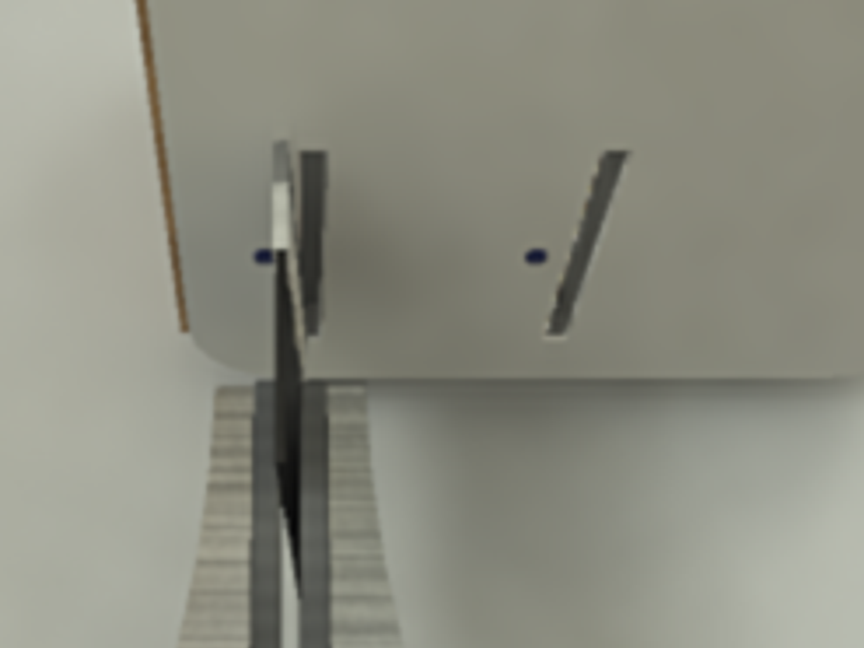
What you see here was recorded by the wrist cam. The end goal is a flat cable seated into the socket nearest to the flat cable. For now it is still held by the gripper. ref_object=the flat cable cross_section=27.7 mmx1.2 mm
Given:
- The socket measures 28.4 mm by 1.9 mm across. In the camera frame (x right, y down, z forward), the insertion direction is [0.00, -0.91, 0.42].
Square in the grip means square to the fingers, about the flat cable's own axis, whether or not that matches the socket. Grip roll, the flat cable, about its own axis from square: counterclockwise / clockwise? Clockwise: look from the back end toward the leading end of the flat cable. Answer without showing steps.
counterclockwise
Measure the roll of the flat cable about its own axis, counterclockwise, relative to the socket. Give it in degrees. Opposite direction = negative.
4
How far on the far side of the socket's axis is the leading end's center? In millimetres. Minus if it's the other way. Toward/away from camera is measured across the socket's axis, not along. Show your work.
Leading end at (292, 243), socket at (310, 255)
Gap along the axis ≈ 0.1 mm
Pushed straight in, it lands at (291, 242)
Its miss has a component of 13.2 px closer to the camera
Scale that way ≈ 6.56 px/mm
Offset = 13.2 / 6.56 = 2.0 mm
=> -2.0
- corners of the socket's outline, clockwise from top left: (301, 152), (325, 152), (318, 338), (299, 338)
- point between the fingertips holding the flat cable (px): (290, 417)
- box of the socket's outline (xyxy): [299, 152, 325, 338]
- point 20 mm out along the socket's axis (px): (312, 460)
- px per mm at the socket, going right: 11.4
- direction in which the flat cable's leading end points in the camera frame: [0.00, -0.91, 0.42]
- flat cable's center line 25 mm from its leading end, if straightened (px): (292, 508)
